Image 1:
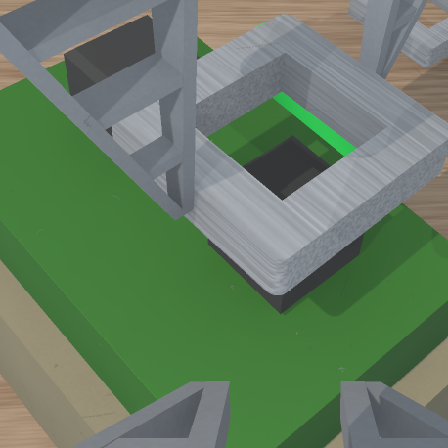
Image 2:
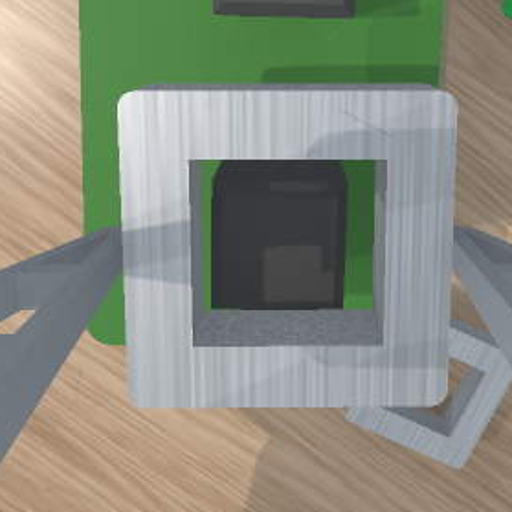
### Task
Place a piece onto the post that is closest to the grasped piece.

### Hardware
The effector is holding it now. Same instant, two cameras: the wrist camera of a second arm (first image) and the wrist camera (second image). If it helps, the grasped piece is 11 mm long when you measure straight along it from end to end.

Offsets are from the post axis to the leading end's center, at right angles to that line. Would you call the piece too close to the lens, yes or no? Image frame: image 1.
No
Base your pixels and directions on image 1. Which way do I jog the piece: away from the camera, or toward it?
toward
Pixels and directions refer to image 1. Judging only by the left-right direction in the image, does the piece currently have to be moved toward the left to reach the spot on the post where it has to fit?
No
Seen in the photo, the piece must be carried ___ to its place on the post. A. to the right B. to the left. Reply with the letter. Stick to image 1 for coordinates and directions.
A
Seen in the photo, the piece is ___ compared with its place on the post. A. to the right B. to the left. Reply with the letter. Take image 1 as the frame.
B
